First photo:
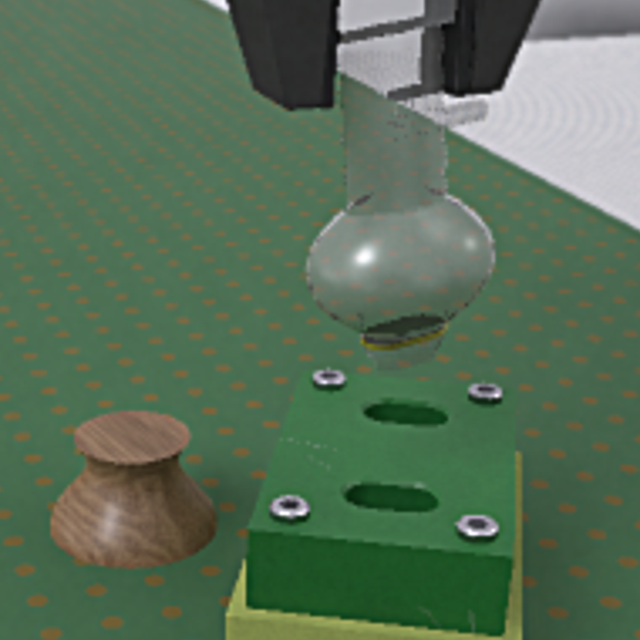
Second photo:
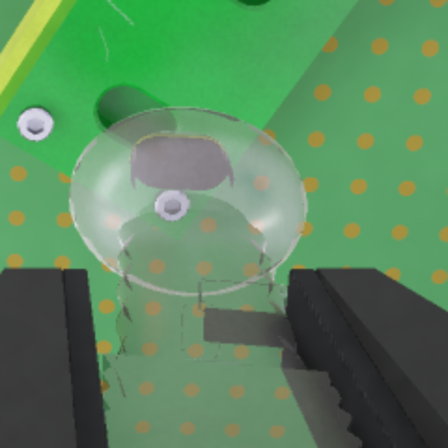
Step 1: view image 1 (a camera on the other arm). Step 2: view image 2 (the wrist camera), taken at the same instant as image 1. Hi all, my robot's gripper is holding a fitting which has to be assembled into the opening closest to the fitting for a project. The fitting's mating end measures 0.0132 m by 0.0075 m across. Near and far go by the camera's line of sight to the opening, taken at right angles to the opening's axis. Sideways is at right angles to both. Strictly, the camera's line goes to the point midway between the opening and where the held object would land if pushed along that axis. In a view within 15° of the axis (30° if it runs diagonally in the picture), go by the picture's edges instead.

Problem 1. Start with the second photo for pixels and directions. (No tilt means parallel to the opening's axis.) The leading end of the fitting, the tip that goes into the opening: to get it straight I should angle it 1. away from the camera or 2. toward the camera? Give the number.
2

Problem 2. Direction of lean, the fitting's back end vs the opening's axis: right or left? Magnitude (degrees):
left, 6°

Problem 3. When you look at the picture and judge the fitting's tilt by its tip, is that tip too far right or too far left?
The tip is too far right.

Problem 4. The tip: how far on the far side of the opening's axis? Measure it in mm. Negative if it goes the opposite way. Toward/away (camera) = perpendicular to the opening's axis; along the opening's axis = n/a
-2.6

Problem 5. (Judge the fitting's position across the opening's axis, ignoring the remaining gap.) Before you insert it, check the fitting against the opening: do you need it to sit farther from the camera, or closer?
Farther

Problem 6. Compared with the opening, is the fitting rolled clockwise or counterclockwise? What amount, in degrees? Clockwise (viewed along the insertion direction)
counterclockwise, 32°

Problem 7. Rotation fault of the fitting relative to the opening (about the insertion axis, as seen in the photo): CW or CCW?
CCW
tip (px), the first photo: [404, 359]
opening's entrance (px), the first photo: [391, 494]
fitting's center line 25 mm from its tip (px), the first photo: [397, 200]
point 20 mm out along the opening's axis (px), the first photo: [401, 375]
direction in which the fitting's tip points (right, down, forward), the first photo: [0.10, 0.85, 0.51]
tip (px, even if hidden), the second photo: [177, 148]
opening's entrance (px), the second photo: [137, 120]
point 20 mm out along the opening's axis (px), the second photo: [156, 172]
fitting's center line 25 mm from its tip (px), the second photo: [191, 240]
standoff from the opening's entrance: 20.6 mm
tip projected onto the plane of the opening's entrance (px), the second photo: [154, 98]
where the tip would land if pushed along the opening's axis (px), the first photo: [395, 480]
